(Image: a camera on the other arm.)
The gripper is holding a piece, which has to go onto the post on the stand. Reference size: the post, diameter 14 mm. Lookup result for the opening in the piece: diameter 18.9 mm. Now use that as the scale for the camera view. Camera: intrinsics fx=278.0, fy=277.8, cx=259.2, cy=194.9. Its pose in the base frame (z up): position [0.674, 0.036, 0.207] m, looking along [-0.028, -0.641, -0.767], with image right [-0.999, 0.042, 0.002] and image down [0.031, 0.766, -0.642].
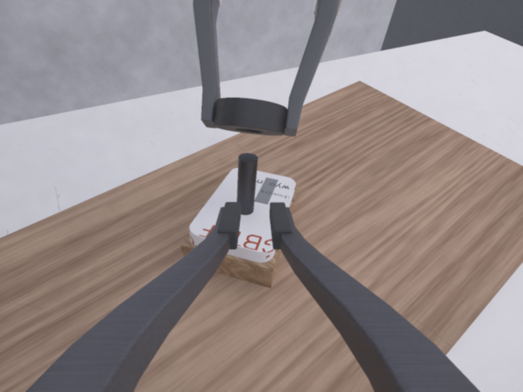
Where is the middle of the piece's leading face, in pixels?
(249, 130)
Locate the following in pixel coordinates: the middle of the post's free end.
(248, 157)
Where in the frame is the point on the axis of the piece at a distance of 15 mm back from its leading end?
(251, 107)
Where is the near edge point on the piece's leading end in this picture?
(250, 127)
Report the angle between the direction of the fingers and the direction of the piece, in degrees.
12°
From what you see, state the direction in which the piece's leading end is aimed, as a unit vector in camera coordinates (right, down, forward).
[-0.11, 0.99, 0.13]
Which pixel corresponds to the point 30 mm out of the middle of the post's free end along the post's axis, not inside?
(250, 115)
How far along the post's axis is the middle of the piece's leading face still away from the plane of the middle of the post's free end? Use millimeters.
21 mm
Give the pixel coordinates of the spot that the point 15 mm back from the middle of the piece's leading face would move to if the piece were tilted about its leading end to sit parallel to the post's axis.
(250, 108)
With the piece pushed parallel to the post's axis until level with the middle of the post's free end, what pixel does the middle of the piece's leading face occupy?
(247, 159)
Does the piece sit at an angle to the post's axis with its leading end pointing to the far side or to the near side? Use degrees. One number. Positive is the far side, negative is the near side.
-27
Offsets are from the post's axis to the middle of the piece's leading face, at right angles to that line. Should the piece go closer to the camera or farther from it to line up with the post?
Farther
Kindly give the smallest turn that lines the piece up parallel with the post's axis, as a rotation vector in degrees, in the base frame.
[-27, 4, -1]
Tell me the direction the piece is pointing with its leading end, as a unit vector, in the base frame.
[0.14, 0.67, -0.73]
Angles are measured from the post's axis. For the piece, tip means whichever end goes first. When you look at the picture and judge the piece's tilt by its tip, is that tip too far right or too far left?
The tip is too far left.
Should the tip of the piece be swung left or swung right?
It should be swung right.
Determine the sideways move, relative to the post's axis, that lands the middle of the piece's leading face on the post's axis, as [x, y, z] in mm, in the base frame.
[-0.4, -2.5, -0.7]
